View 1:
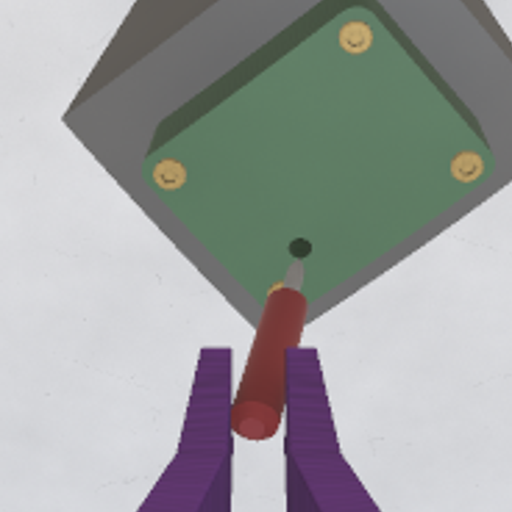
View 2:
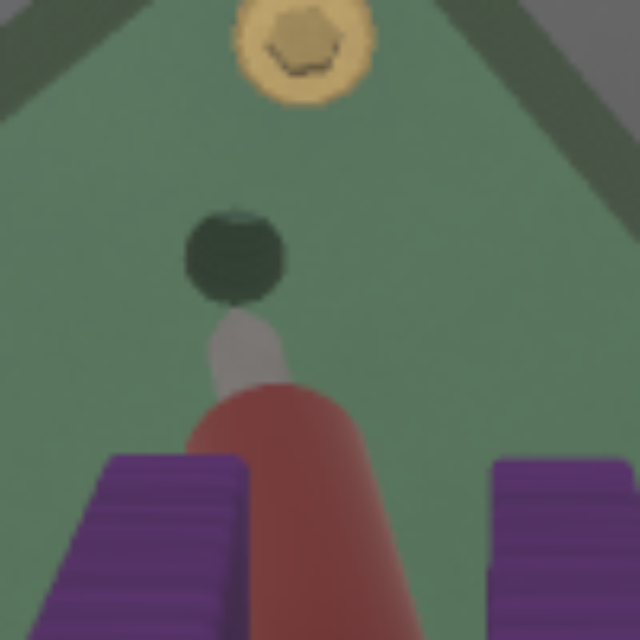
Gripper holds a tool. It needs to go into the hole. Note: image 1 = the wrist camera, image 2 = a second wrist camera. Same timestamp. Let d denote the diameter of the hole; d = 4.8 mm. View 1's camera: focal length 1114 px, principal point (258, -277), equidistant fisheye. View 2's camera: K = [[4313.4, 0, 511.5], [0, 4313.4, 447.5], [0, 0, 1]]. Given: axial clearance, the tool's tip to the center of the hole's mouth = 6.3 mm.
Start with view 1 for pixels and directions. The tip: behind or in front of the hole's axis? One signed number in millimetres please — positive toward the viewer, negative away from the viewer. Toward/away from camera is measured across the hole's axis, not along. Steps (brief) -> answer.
View 1: tip at (299, 259), hole at (300, 248)
View 2: tip at (234, 312), hole at (235, 257)
Let g be the gap along the axis, d the offset away from view 1's camera, and s the offset to the right in view 1
s ≈ -0.1 mm
In view 1 it looks 2.4 mm out along the axis: 0.45 g + 0.89 d = 2.4
In view 2 it looks 2.5 mm out along the axis: 0.32 g - 0.94 d + 0.08 s = 2.5
Solving: g = 6.3 mm, d = -0.5 mm
Answer: 0.5
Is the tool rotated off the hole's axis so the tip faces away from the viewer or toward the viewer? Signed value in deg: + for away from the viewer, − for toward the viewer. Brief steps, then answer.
Tip at (299, 259)
50 mm back along its center line: (262, 392)
If it were straight, that would be at (296, 395)
The difference has a component of 1.2 px toward the viewer
At about 4.86 px/mm, that's 1.2 / 4.86 = 0.2 mm
Its back end leans asin(0.2 / 50) = 0° that way
Answer: 0
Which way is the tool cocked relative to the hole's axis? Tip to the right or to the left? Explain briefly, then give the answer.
Tip at (299, 259)
50 mm back along its center line: (262, 392)
If it were straight, that would be at (296, 395)
The difference has a component of 34.3 px to the left
At about 6.3 px/mm, that's 34.3 / 6.3 = 5.4 mm
Its back end leans asin(5.4 / 50) = 6° that way, so its tip points to the right
Answer: right
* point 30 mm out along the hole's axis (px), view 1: (298, 319)
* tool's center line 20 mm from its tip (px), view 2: (275, 474)
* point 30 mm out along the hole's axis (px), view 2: (217, 495)
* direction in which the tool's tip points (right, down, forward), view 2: [-0.14, -0.37, 0.92]
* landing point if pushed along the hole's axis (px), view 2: (238, 268)
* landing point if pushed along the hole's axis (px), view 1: (299, 246)
